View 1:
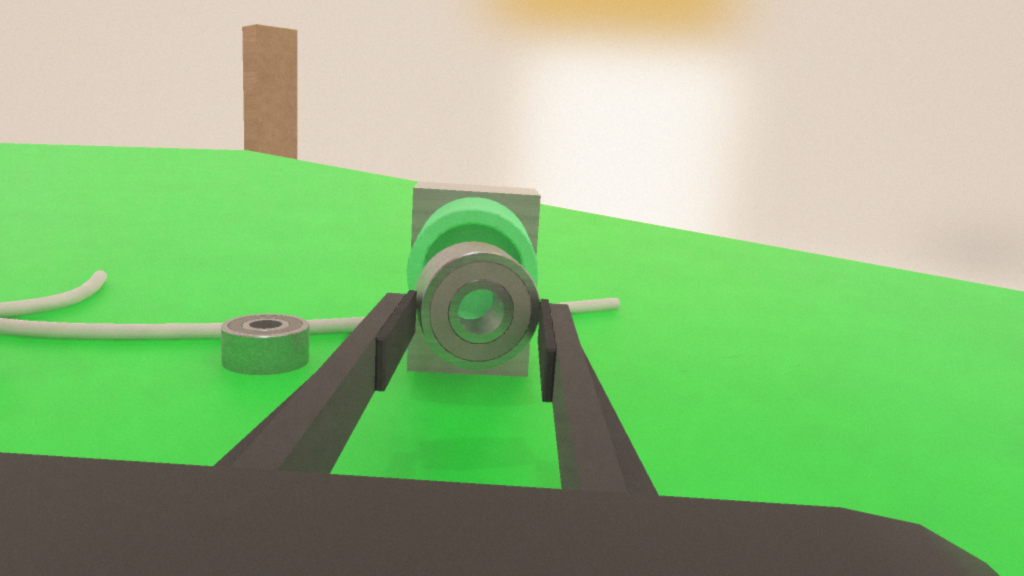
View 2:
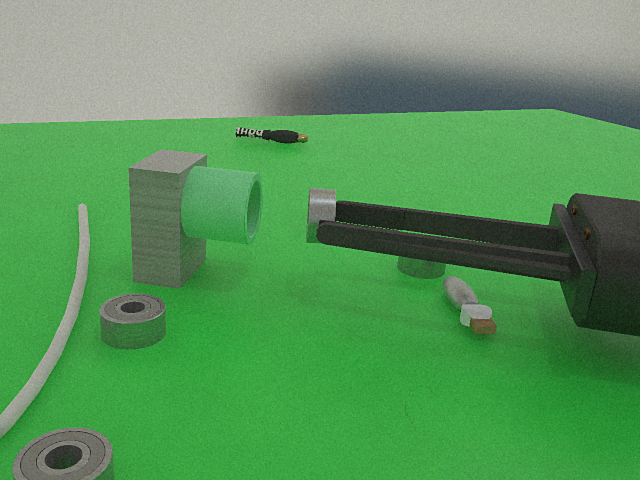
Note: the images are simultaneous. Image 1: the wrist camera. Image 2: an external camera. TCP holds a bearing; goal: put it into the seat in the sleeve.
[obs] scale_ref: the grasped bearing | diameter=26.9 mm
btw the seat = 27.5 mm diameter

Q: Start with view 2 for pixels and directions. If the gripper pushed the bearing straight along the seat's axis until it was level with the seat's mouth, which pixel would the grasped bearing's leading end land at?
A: [254, 208]

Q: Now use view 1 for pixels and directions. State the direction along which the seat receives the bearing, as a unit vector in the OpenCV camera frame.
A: [-0.04, -0.22, 0.97]

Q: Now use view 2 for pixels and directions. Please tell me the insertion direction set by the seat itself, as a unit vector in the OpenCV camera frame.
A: [-0.98, -0.12, 0.13]

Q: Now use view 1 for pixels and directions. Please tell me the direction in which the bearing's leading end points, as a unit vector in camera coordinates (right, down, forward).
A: [-0.23, -0.23, 0.95]

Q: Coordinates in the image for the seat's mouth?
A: [472, 274]

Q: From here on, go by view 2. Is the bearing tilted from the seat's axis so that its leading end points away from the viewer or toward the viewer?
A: toward

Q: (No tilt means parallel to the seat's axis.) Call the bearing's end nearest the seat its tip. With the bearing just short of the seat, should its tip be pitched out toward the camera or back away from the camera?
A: Back away from the camera

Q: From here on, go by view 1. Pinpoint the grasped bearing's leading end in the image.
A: [471, 298]

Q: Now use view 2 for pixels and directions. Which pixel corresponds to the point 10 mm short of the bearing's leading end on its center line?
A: [328, 216]

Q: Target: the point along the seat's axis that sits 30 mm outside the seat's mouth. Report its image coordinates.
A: [314, 216]

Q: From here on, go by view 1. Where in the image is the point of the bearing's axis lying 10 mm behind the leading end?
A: [479, 309]

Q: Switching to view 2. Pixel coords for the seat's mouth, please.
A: [254, 208]

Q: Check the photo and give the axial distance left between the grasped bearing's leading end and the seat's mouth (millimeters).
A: 27

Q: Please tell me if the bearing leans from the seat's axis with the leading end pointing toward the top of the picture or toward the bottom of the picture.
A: down

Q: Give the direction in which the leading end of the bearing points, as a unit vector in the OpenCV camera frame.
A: [-1.00, -0.06, -0.05]

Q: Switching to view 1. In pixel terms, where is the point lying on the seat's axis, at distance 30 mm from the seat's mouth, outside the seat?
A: [471, 301]

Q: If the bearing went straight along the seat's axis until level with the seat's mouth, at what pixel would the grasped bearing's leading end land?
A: [472, 274]

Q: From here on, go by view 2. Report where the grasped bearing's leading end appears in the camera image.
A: [308, 215]

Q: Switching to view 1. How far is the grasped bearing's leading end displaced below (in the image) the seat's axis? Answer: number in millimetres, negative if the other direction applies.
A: 0

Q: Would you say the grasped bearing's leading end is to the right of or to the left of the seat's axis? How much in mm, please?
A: 0 mm

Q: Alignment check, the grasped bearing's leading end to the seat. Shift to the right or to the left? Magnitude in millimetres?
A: 0 mm
